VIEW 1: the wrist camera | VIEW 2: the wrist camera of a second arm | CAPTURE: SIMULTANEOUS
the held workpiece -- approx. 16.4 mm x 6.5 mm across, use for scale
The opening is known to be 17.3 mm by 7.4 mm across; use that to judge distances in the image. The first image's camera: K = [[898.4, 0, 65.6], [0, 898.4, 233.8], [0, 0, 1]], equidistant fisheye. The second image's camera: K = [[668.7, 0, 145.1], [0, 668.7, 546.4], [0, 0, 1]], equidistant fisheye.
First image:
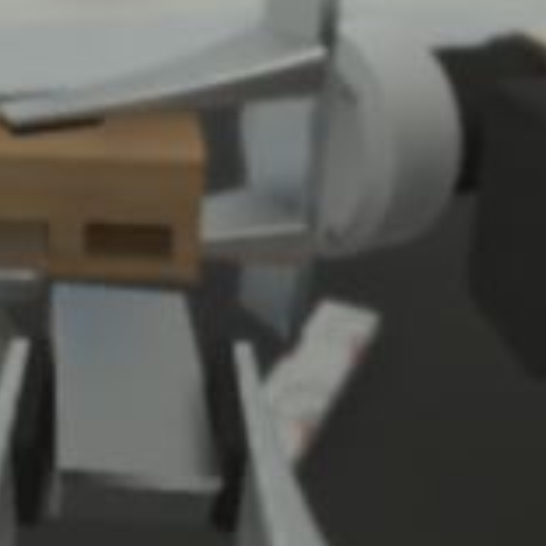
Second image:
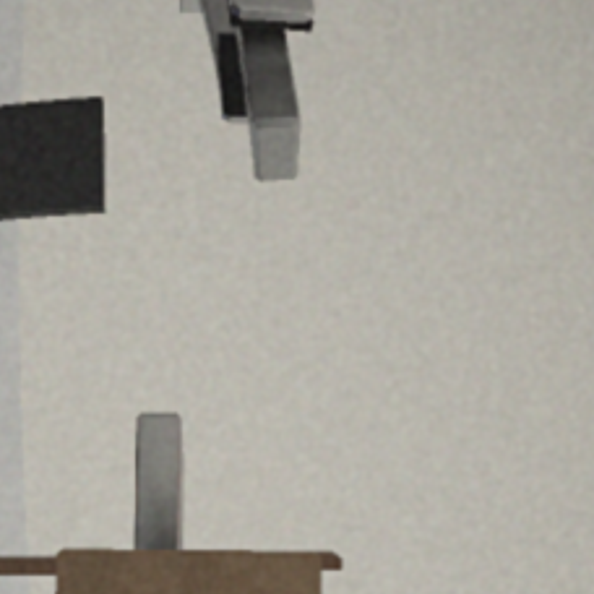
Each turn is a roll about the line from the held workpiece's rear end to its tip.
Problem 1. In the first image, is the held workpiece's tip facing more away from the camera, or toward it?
Away
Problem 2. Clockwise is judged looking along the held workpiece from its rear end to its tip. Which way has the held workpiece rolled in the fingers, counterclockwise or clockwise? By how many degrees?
Clockwise, 8°
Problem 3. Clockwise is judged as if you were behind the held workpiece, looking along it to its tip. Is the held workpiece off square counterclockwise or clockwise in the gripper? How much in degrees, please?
Clockwise, 8°
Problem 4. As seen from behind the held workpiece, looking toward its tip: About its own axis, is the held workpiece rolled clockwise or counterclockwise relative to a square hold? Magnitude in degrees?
Clockwise, 8°
